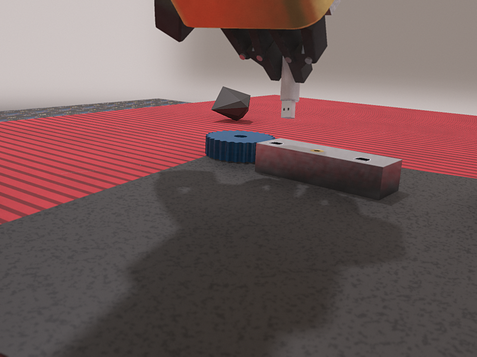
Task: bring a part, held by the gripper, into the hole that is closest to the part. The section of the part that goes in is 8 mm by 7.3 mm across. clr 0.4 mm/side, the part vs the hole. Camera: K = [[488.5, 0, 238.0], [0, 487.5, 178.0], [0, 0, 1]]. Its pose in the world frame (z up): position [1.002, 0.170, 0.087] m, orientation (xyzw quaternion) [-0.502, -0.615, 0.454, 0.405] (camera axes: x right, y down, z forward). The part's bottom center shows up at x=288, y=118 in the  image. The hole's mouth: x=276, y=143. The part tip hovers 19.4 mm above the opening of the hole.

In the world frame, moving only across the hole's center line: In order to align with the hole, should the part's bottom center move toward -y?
yes

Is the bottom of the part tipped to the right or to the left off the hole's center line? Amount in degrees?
right, 1°

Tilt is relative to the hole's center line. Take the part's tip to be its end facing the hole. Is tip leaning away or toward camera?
toward

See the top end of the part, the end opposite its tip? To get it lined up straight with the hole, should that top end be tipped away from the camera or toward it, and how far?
Toward the camera, 16 degrees.

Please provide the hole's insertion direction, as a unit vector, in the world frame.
[0.00, 0.00, -1.00]

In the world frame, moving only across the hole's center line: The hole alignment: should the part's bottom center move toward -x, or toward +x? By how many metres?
Hard to tell from this view: probably between 0.0140 m -x and 0.0010 m +x. A closer look or another angle would help.

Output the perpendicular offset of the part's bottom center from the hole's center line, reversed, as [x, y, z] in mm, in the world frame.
[-4.4, -7.6, 0.0]

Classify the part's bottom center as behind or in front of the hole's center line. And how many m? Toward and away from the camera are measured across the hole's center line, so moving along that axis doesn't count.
Can't tell exactly from this view: probably between 0.0090 m in front and 0.0080 m behind. I'd look again from closer, or from another side.

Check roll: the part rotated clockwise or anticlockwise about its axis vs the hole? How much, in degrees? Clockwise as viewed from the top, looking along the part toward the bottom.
Hard to tell from this view: somewhere between 35° clockwise and 5° anticlockwise. I'd look again from closer, or from another side.

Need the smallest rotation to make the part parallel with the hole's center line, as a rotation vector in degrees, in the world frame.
[-2, 16, 0]

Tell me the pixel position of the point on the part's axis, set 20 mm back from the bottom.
x=290, y=89

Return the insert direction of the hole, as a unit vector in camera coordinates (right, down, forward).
[-0.04, 0.96, 0.26]

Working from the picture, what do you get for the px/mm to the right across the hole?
1.4

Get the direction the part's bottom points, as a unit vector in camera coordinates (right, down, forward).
[-0.06, 1.00, -0.02]

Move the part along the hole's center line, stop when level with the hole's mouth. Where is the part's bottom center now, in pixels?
x=286, y=145

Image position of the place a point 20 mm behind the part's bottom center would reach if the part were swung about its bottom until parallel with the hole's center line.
x=290, y=89
